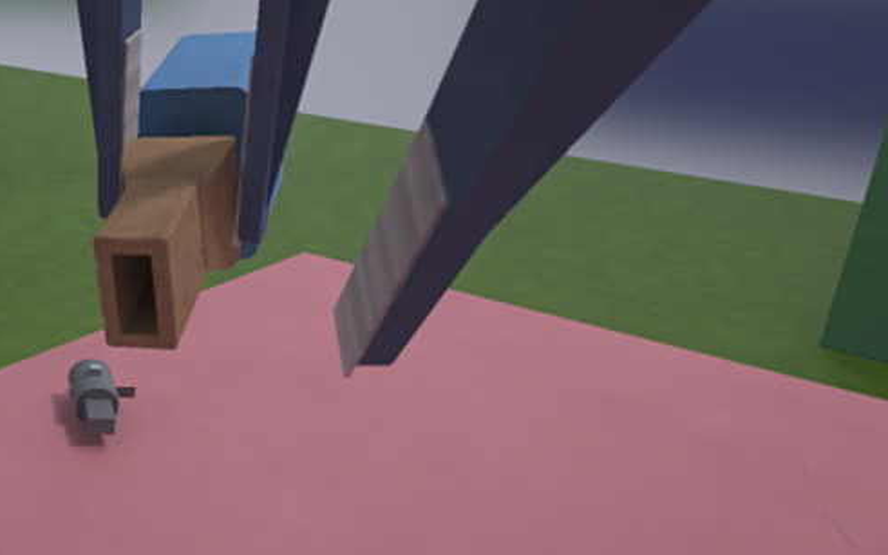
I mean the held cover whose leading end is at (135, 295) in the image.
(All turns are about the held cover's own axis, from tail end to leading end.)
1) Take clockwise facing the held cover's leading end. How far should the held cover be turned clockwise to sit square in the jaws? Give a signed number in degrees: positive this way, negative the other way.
+8

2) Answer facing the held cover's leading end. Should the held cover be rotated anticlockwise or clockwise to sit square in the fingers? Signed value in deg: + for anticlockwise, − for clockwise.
-8
